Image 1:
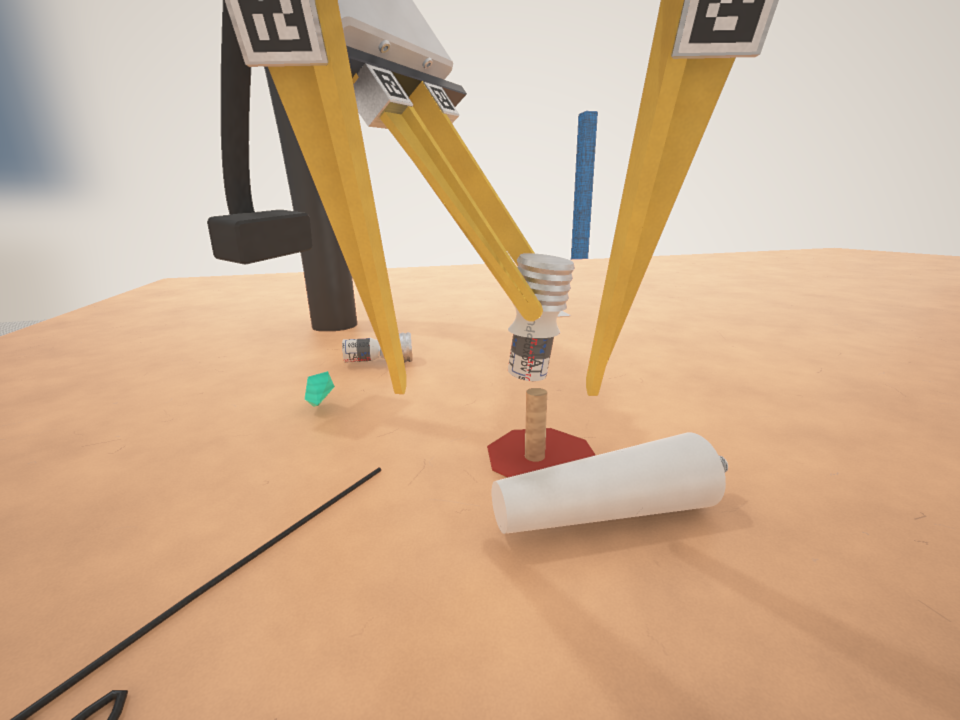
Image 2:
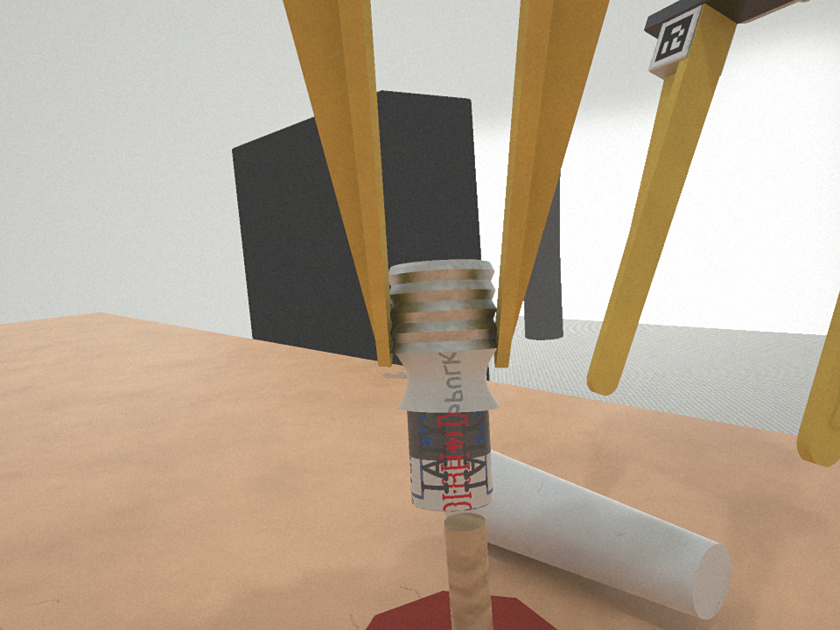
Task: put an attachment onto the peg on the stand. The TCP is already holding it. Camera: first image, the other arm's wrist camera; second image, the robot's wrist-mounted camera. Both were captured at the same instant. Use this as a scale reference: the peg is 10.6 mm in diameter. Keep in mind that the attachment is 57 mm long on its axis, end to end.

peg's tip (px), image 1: (536, 391)
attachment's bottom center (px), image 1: (527, 372)
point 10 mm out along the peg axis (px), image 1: (537, 373)
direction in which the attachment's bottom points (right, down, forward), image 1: [-0.11, 0.91, 0.39]
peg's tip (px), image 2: (464, 521)
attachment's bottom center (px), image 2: (452, 500)
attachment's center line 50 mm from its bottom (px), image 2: (441, 295)
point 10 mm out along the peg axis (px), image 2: (461, 483)
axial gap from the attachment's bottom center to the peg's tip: 8 mm
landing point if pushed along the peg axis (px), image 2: (454, 533)
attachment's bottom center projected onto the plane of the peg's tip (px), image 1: (526, 388)

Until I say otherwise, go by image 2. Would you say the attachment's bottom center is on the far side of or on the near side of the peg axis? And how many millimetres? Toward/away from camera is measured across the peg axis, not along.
near side, 6 mm

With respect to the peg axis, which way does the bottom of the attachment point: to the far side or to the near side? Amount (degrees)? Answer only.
near side, 8.4°

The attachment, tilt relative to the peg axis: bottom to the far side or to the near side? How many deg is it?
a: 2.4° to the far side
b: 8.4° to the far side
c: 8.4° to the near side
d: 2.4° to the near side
c

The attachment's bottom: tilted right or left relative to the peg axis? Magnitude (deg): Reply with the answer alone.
left, 1.2°

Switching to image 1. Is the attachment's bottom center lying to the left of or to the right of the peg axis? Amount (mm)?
left, 5 mm

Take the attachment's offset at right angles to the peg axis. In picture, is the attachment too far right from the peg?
No
